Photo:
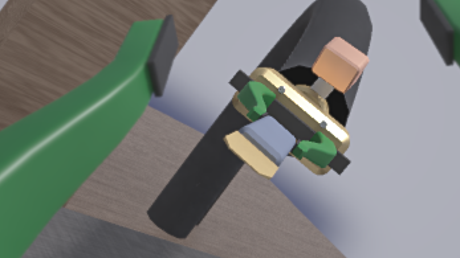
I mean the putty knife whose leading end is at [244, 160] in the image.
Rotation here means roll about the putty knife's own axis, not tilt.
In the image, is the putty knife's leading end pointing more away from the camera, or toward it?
toward

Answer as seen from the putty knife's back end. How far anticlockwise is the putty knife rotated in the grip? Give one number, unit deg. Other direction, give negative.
2
